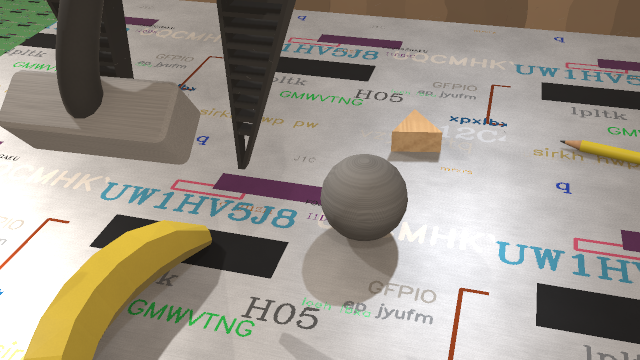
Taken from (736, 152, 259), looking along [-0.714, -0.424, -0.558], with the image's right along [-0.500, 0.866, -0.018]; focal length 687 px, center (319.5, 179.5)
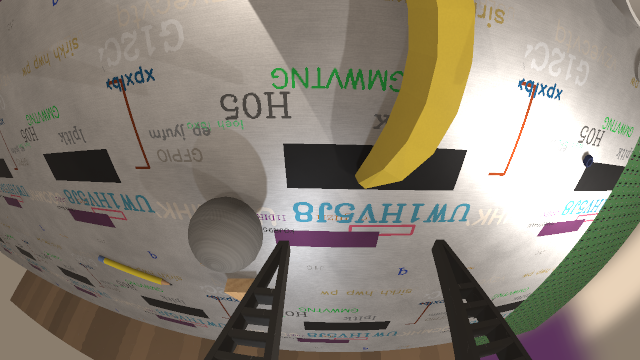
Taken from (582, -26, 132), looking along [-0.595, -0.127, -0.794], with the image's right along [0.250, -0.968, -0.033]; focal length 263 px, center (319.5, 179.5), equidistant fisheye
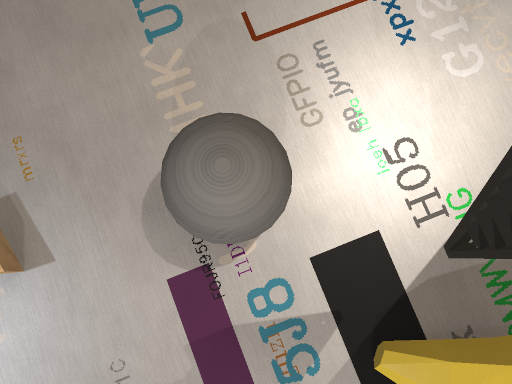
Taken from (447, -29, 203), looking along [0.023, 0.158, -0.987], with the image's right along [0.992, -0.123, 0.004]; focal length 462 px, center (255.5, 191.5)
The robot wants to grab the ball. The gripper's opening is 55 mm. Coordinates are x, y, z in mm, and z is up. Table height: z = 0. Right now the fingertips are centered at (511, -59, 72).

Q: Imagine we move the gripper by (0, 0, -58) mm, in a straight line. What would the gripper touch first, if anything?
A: The banana
